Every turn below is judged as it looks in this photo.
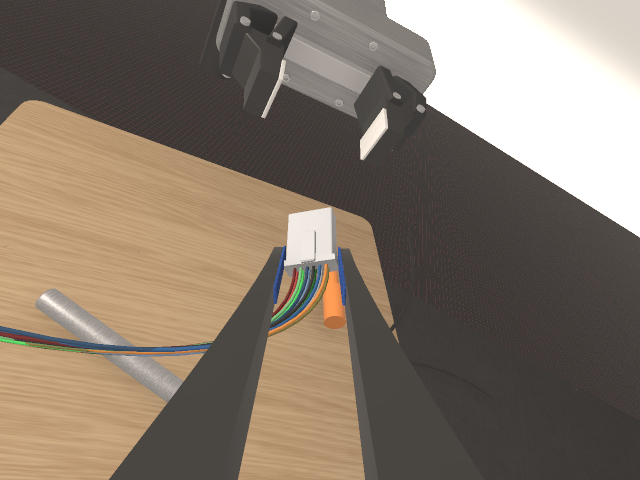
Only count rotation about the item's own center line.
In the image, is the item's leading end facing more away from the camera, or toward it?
away
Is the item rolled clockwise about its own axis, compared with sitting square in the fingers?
no
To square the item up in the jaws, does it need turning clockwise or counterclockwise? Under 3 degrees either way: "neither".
clockwise
